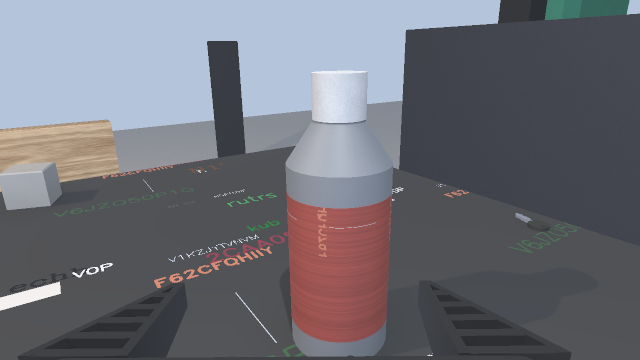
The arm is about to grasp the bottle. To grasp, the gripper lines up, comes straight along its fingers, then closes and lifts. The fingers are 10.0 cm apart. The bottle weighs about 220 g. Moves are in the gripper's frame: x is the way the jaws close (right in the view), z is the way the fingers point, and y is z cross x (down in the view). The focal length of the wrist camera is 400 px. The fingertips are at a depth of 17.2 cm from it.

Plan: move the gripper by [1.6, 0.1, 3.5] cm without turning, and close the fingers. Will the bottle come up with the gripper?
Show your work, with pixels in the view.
Open fingertips: [239, 257] and [434, 255]
Their height above the table: 6.3 cm
Way in: clear.
The fingers overlap it by 0.7 cm from their tips.
They meet a corner or a slope.
That's too steep for friction to hold.
Answer: No

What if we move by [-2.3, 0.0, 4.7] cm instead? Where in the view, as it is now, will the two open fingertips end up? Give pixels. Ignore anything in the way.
[172, 244] and [356, 242]

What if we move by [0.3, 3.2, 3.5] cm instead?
[219, 307] and [404, 306]
